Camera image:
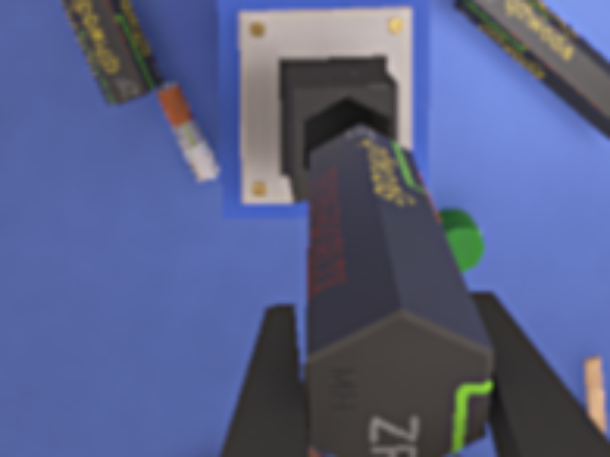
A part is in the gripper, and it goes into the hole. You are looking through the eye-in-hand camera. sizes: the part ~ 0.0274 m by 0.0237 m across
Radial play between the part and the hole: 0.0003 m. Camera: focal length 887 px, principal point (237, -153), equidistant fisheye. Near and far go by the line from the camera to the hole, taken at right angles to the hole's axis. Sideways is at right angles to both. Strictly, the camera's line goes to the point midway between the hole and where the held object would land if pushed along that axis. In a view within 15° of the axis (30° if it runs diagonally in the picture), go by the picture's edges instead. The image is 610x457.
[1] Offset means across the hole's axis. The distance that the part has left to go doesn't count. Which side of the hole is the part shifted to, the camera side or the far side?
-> The camera side, 4.0 mm.
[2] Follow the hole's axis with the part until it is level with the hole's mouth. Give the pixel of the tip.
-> (339, 133)
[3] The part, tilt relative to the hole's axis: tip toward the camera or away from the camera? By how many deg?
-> 3 degrees away
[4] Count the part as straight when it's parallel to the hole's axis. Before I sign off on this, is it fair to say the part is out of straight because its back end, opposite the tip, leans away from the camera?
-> No
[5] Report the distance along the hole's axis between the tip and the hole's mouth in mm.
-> Can't tell exactly from this far: roughly 31 to 58 mm. A closer look would settle it.
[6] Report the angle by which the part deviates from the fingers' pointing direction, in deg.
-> 21
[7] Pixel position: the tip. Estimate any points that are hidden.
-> (359, 179)
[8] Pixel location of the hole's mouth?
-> (346, 144)
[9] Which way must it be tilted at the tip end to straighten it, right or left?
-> left
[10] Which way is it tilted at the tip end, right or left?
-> right
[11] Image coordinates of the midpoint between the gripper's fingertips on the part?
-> (379, 309)
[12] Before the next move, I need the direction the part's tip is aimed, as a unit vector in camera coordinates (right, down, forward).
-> [0.08, 0.08, 0.99]
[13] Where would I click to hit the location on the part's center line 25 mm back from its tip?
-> (365, 213)
